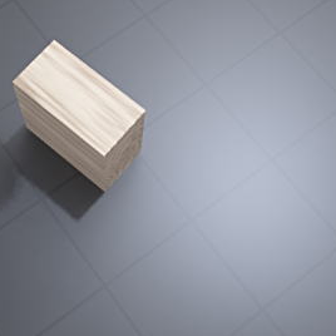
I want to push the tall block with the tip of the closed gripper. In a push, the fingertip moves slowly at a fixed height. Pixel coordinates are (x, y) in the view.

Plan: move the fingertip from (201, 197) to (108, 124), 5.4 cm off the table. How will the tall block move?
It slides along with almost no turn.
